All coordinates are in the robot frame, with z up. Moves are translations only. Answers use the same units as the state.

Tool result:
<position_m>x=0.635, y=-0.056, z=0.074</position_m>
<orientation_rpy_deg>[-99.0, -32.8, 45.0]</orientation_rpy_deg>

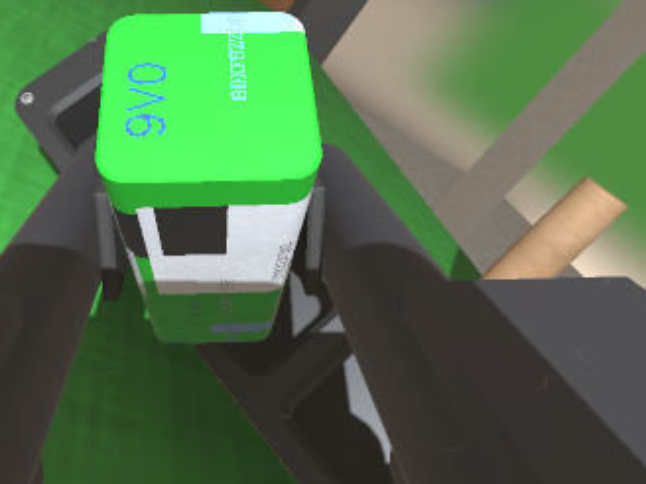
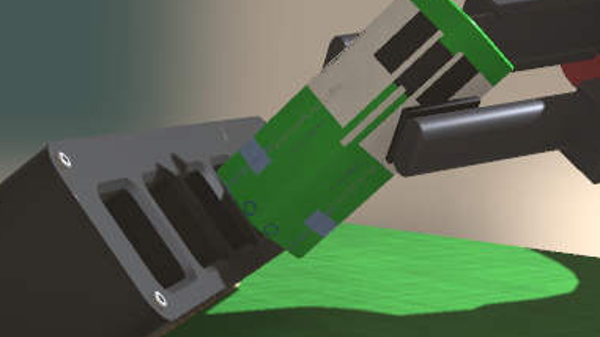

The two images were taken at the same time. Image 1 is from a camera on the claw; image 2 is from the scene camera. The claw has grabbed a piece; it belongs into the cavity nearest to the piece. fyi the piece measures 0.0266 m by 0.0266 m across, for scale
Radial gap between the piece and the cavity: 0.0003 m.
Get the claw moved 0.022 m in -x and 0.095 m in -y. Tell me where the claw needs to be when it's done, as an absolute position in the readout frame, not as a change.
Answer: x=0.613, y=-0.151, z=0.074
